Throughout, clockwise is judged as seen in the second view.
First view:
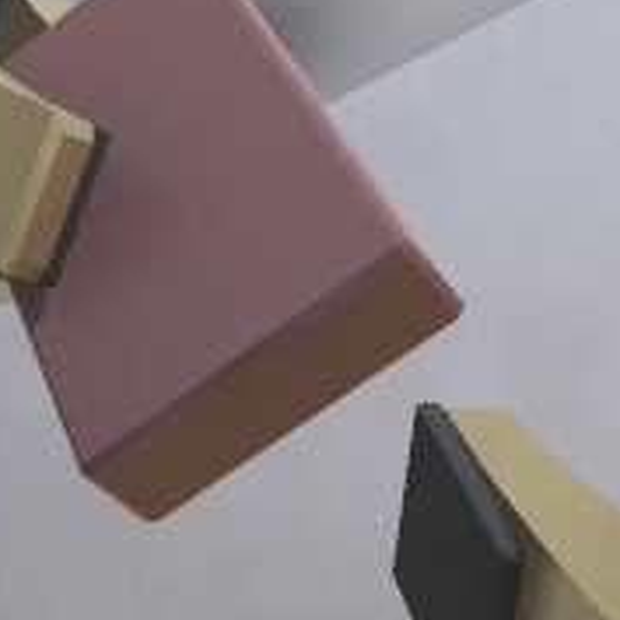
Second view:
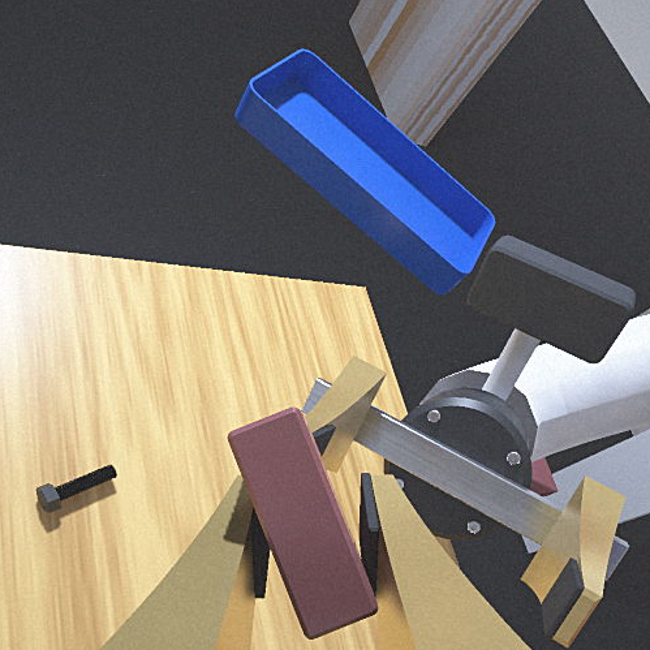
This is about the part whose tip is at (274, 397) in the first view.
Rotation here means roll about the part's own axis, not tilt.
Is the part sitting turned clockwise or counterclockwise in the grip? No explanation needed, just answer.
counterclockwise
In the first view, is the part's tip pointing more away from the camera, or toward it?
toward
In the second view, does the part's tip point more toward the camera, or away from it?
away
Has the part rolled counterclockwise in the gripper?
yes
